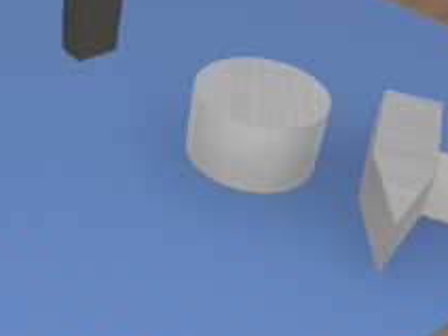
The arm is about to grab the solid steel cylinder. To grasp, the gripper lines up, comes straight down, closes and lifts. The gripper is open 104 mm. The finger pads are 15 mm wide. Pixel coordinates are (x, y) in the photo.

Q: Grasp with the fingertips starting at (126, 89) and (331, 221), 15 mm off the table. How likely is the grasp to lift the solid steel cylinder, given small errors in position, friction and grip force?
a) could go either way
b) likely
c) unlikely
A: c
